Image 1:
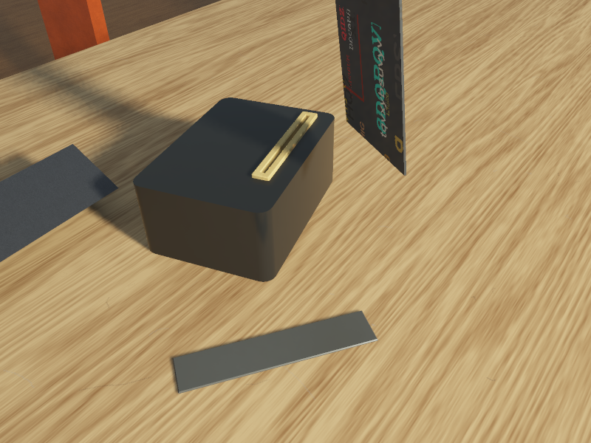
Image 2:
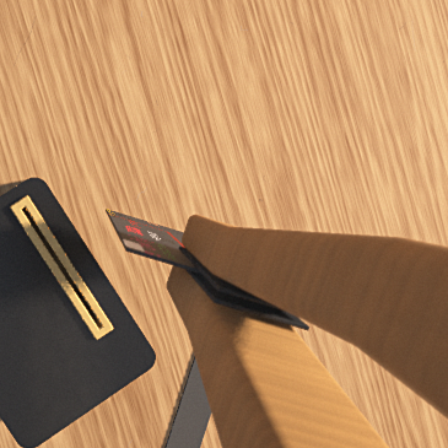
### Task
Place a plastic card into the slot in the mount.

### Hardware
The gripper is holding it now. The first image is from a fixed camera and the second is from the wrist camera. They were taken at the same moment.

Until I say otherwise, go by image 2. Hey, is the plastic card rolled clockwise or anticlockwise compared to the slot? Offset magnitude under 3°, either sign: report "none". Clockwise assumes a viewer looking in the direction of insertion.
anticlockwise

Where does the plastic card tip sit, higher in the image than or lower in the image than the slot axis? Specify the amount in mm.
higher, 14.7 mm

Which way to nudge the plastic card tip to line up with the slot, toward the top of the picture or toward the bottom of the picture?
down

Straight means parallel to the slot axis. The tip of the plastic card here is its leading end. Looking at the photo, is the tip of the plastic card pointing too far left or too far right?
It's pointing too far right.

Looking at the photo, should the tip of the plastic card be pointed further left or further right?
It should be pointed further left.

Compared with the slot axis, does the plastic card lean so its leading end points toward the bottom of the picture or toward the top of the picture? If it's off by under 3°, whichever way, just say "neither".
up

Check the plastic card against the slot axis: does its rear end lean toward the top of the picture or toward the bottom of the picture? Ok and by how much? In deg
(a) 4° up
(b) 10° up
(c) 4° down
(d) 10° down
c

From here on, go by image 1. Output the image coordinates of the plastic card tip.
(373, 146)

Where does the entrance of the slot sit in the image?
(287, 141)

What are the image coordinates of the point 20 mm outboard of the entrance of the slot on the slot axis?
(285, 100)

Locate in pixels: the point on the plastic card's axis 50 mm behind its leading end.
(365, 22)

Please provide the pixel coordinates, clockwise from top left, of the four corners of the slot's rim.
(305, 114), (309, 115), (265, 171), (261, 171)

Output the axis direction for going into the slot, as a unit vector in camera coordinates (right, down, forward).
[0.02, 0.79, 0.62]

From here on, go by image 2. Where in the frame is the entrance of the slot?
(62, 268)

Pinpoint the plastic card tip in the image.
(175, 231)

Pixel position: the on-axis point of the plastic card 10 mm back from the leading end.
(180, 234)

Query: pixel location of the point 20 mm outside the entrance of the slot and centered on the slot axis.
(67, 275)

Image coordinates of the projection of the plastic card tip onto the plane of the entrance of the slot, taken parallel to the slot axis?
(167, 229)

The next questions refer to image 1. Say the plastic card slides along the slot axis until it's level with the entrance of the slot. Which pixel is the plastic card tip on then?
(371, 169)
